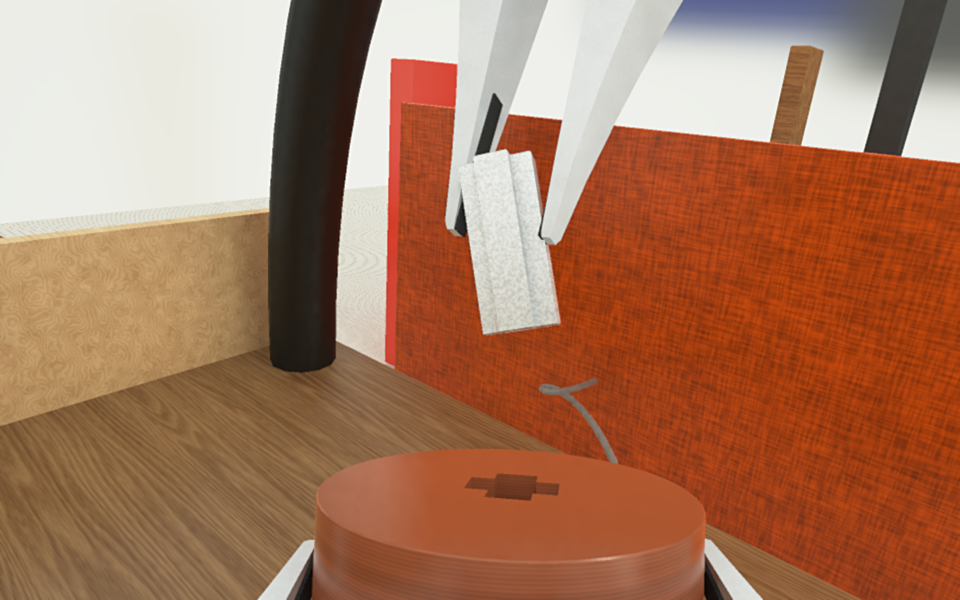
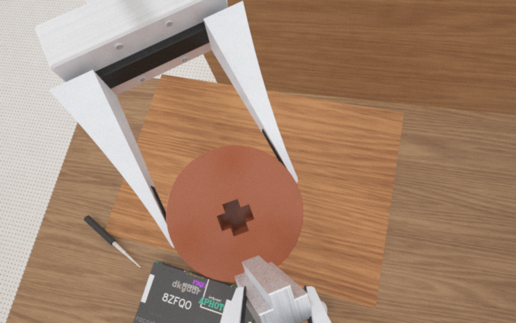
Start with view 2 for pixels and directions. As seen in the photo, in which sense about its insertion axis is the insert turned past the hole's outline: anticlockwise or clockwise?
clockwise
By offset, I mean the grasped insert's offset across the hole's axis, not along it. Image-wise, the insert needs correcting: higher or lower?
Higher
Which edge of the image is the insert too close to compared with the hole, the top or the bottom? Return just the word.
bottom
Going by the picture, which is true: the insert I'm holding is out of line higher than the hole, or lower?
lower
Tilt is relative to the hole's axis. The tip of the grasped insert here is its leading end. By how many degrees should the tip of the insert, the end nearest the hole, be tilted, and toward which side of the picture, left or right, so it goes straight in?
10.1° to the right
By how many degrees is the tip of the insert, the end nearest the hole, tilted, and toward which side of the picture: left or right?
10.1° to the left
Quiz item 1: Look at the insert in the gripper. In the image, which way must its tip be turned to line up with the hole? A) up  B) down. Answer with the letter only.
A
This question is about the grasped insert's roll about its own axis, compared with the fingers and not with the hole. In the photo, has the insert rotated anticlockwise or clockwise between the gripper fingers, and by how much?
It has rotated 15.5° anticlockwise between the fingers.
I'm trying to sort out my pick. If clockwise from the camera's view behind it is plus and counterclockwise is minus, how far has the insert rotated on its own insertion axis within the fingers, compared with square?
-15.5°
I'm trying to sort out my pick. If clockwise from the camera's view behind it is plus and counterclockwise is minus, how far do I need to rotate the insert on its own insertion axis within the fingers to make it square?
15.5°
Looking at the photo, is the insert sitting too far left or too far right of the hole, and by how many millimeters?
Too far right, 9 mm
